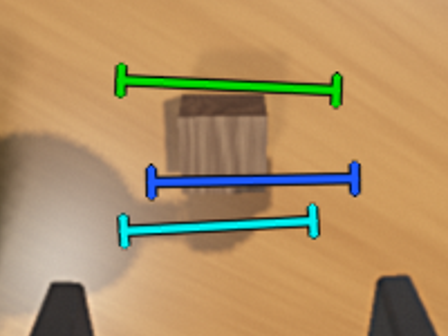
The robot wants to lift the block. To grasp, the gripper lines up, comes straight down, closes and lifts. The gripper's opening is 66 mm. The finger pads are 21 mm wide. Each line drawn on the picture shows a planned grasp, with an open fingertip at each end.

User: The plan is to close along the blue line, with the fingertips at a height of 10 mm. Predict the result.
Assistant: It's held firmly, and lifts cleanly.
